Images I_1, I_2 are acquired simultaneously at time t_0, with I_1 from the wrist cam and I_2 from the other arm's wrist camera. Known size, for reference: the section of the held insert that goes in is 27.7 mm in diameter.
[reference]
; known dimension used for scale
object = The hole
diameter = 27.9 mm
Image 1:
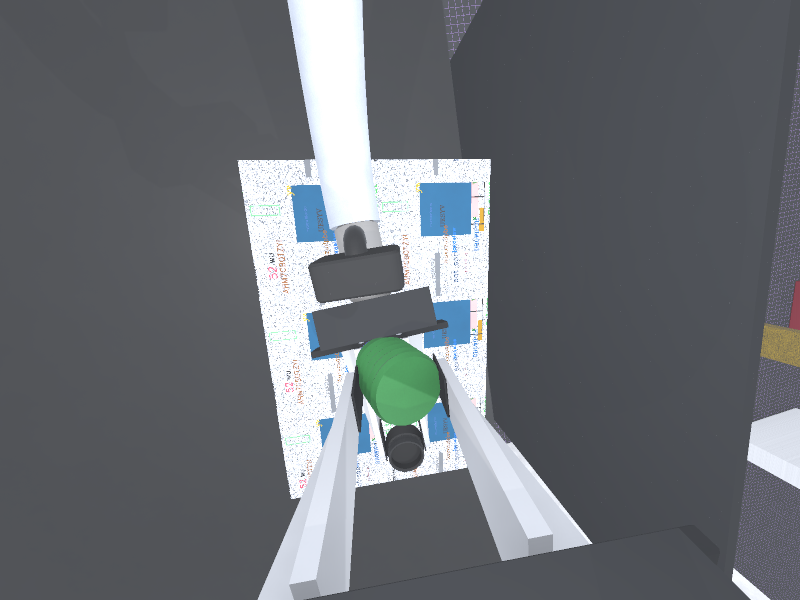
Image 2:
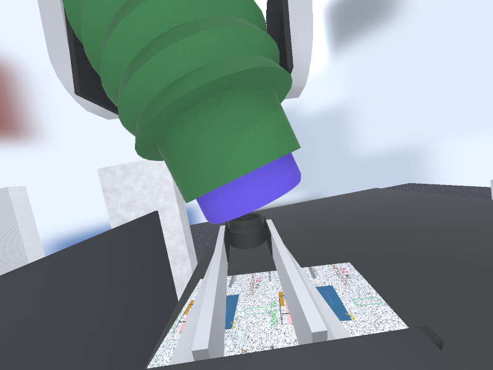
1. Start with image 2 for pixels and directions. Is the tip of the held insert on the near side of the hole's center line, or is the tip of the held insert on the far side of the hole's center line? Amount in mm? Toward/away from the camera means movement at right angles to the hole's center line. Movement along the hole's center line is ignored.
near side, 117 mm

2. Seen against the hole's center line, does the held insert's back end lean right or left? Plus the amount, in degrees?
left, 19°

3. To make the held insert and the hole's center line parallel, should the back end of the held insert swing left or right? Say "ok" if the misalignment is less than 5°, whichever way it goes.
right
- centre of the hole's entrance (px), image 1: (406, 456)
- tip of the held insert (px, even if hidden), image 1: (375, 357)
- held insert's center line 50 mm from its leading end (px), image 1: (407, 388)
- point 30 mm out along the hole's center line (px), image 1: (411, 485)
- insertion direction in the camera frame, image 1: [-0.10, -0.23, 0.97]
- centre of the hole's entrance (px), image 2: (245, 217)
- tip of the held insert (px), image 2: (254, 199)
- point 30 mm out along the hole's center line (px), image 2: (241, 186)
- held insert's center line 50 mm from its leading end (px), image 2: (171, 26)
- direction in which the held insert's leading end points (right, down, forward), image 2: [0.44, 0.90, 0.05]
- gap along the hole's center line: 32 mm
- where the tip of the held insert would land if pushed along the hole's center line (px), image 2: (268, 311)
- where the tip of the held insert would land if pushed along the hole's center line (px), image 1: (375, 340)

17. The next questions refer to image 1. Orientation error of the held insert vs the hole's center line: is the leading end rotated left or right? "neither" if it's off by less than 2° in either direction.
left

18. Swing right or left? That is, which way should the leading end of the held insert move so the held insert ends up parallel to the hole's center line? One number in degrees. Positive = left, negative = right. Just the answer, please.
-19
